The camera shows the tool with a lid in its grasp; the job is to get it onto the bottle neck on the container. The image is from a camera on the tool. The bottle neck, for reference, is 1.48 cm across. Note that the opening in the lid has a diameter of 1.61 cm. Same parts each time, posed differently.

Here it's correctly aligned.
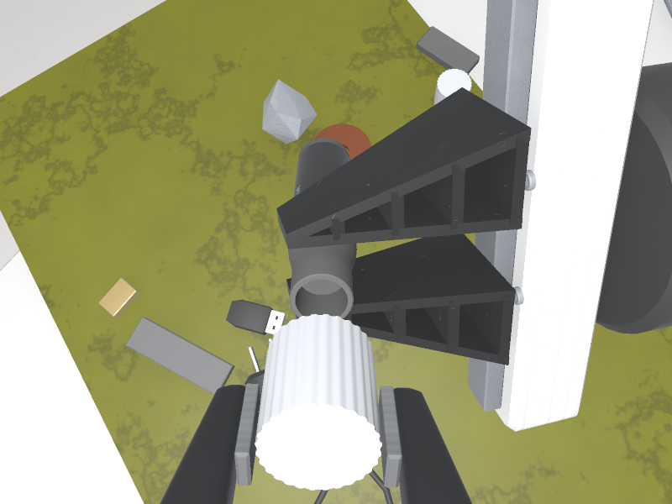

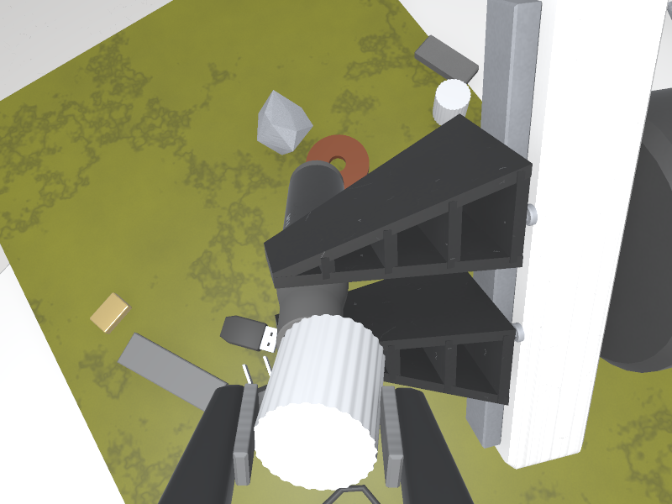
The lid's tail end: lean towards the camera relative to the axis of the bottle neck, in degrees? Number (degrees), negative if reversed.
0
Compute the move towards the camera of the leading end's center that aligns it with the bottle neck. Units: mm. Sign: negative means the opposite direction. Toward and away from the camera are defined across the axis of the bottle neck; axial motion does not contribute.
-3.5

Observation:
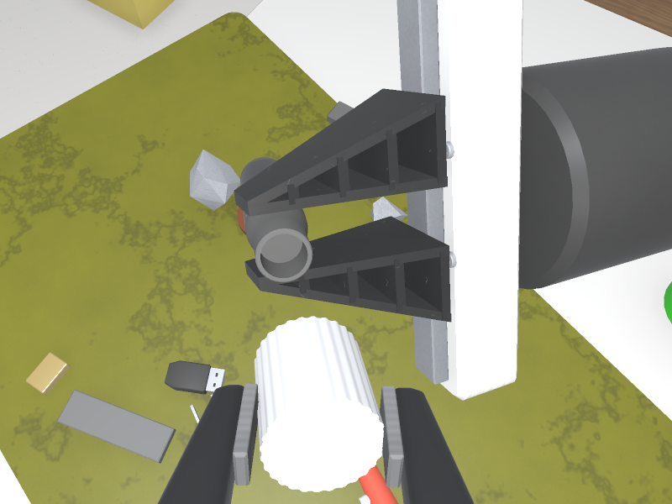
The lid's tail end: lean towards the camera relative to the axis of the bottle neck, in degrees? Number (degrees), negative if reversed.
-7
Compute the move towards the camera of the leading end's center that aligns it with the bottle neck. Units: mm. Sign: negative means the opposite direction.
+8.7

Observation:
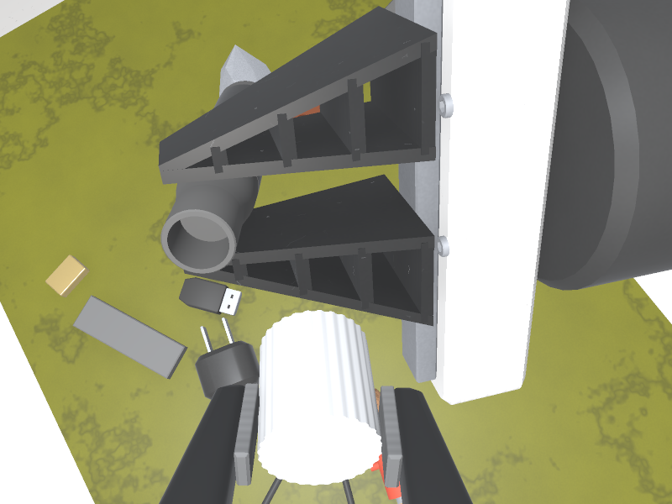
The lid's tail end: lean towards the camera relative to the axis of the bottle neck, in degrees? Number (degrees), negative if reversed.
-7
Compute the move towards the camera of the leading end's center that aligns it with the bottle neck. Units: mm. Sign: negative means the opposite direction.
+14.6
